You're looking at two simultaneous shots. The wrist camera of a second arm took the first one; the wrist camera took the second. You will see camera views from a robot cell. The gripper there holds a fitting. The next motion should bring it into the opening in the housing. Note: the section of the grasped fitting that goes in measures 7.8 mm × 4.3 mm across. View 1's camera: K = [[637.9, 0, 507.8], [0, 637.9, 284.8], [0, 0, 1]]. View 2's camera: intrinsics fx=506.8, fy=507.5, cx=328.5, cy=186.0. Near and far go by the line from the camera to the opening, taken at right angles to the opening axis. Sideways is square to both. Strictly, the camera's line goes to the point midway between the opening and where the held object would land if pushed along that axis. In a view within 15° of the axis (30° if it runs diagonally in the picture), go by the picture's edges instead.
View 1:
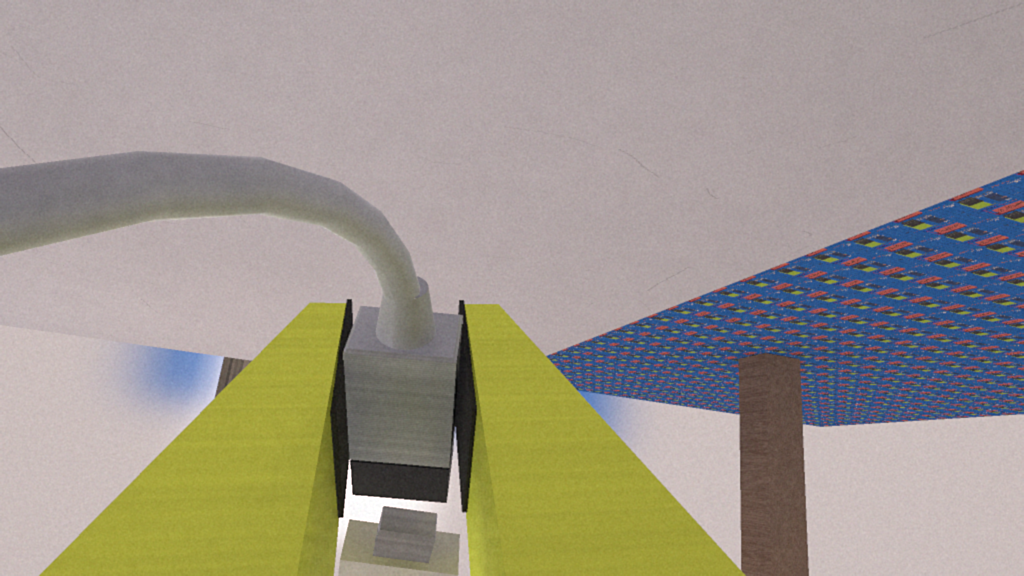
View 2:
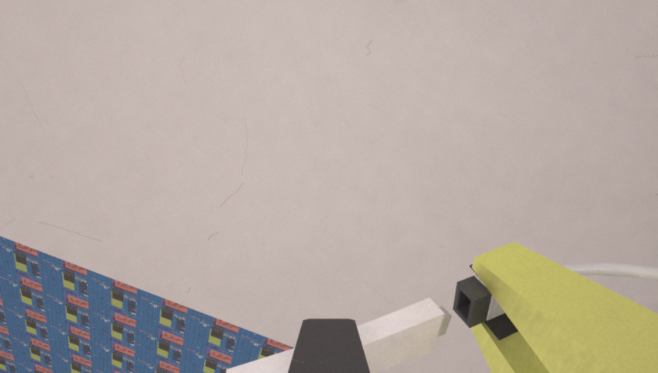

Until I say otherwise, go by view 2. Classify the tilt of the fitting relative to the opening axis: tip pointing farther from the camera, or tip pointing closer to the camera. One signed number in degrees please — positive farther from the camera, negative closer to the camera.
10
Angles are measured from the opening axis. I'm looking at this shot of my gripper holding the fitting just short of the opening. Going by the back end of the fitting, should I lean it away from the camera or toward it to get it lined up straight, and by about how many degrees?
Away from the camera, 10°
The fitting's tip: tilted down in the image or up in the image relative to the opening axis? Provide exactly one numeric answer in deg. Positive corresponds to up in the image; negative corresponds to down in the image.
-1
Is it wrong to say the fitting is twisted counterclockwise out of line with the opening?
Yes
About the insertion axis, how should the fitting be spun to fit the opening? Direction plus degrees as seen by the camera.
CCW 3°
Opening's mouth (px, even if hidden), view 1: (404, 472)
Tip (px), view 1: (409, 521)
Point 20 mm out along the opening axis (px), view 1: (404, 560)
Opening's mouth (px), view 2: (463, 305)
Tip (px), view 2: (444, 319)
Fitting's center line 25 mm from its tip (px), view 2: (375, 346)
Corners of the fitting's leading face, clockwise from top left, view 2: (442, 305), (452, 315), (445, 333), (436, 323)
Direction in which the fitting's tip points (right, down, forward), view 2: [0.86, -0.17, 0.47]
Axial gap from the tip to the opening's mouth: 8 mm
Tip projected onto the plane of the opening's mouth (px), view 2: (466, 310)
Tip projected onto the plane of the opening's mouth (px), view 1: (409, 482)
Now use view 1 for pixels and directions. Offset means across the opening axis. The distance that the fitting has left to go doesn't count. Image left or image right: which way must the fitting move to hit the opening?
Image left
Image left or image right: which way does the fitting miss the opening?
Image right
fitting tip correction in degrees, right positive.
-9
